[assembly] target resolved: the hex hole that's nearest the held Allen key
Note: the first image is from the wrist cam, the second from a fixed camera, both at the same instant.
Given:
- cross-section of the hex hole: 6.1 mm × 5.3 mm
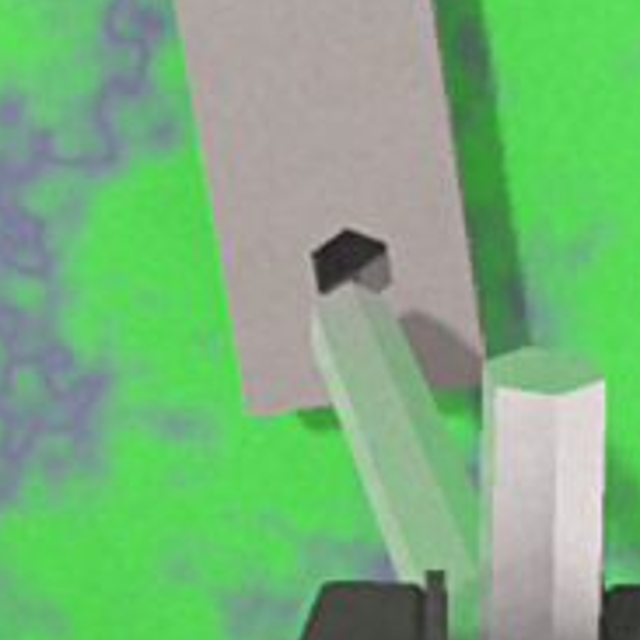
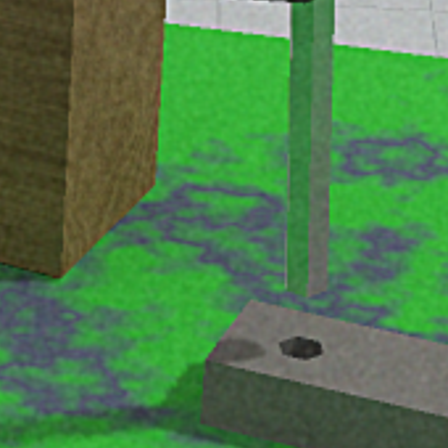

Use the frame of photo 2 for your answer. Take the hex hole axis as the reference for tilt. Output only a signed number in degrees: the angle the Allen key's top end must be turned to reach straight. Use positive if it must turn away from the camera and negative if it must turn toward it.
10.1
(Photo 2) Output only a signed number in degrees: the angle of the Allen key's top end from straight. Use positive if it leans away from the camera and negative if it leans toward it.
-10.1
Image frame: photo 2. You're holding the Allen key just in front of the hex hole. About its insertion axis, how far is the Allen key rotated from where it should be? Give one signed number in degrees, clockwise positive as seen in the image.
+9.0°
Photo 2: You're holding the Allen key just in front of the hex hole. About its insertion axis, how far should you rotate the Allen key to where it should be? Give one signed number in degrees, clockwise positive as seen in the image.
-9.0°
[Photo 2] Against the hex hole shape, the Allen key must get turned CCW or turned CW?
CCW
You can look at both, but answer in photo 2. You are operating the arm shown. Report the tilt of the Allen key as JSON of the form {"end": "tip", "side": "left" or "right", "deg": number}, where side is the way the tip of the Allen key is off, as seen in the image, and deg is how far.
{"end": "tip", "side": "right", "deg": 2.7}
